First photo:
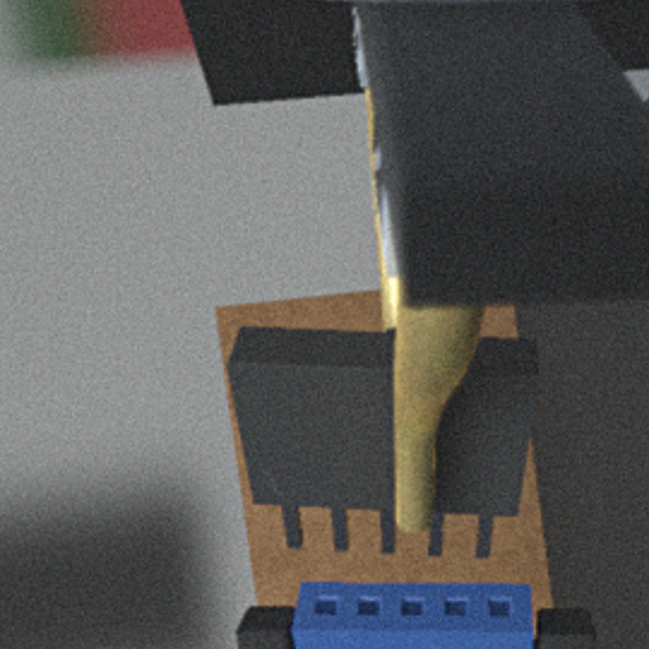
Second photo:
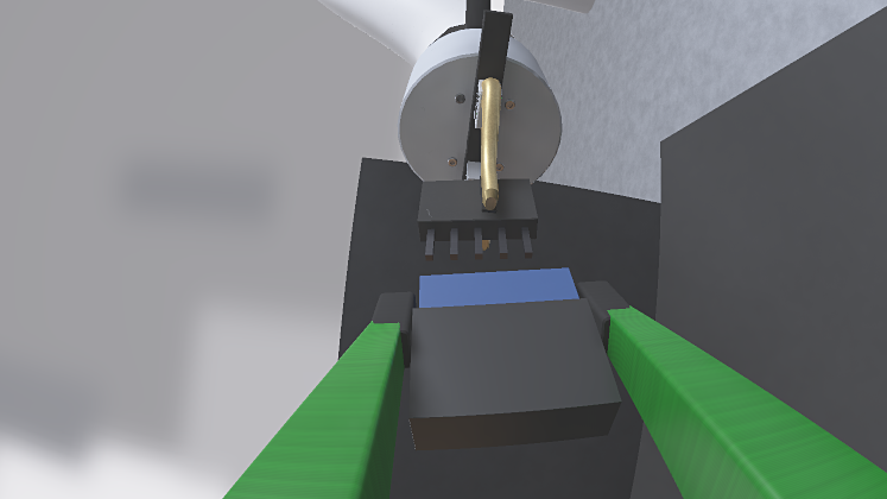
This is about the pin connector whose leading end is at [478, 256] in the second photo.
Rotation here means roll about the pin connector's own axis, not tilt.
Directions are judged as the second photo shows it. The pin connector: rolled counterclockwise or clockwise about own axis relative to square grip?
counterclockwise
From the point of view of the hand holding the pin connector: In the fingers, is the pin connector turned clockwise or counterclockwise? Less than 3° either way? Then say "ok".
clockwise
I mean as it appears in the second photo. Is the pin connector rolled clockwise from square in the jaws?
no
